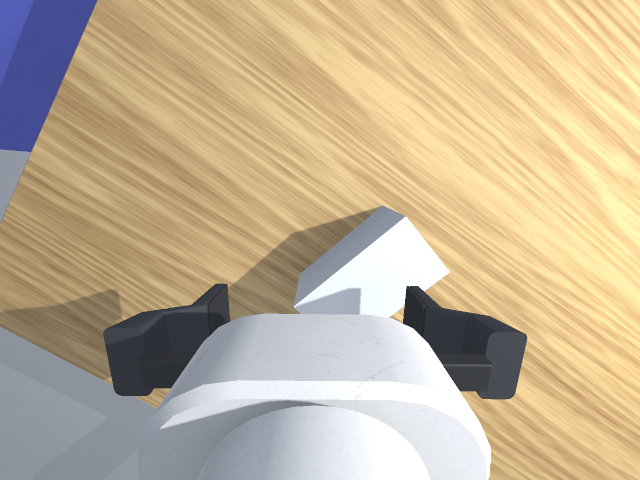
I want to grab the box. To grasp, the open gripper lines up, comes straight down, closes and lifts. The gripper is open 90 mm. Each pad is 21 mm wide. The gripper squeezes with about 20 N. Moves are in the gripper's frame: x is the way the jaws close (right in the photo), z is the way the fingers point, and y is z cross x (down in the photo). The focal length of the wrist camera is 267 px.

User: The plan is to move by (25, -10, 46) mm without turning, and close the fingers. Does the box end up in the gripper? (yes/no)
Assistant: no

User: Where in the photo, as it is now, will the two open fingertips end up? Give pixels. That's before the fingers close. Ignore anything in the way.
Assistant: (288, 258) and (421, 260)
